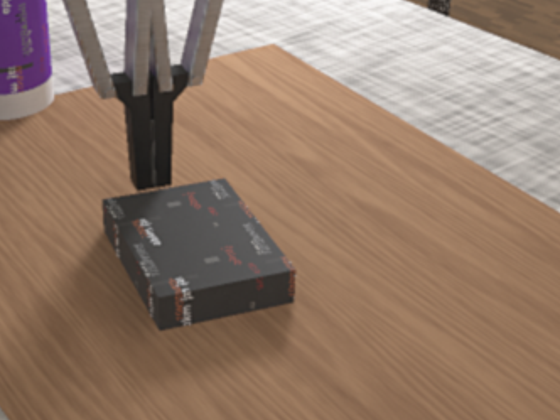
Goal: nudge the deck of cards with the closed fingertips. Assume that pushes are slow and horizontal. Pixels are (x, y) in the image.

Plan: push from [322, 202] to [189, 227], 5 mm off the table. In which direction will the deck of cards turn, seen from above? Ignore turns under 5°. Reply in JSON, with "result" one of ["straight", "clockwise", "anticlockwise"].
{"result": "anticlockwise"}
